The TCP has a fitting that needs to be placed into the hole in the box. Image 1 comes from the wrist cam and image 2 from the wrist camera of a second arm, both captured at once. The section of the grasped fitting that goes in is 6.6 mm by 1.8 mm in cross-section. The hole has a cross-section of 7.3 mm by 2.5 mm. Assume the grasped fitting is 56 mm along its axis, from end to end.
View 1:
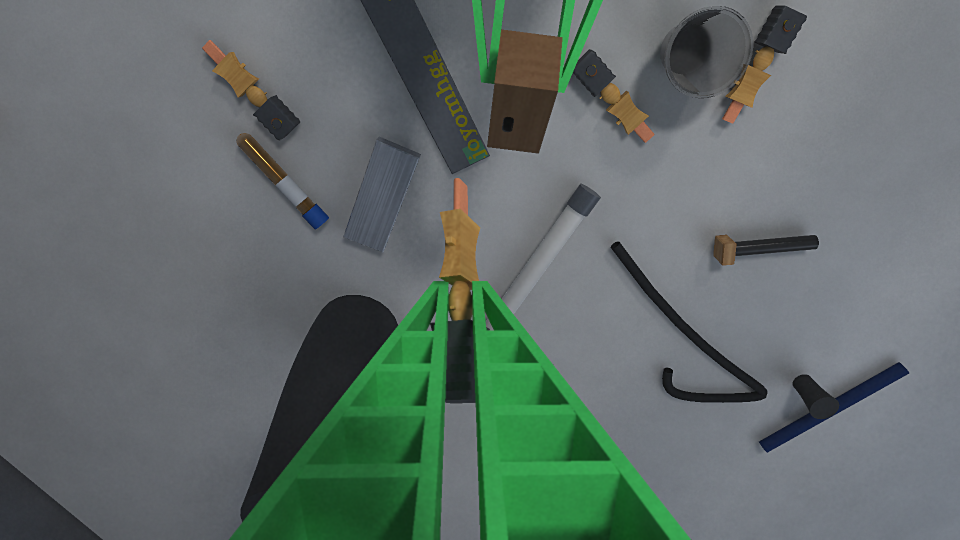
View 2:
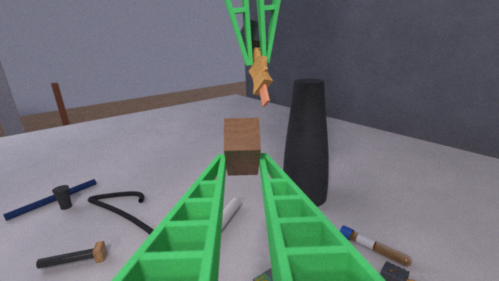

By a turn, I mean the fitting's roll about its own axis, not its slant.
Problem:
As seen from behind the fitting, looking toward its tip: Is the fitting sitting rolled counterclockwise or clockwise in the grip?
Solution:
counterclockwise
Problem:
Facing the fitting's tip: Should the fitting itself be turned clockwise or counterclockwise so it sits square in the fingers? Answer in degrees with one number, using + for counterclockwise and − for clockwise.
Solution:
23
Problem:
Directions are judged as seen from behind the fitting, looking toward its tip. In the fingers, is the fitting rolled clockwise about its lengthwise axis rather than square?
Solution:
no
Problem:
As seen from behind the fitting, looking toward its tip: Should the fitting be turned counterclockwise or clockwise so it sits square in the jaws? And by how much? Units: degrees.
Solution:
clockwise, 23 deg
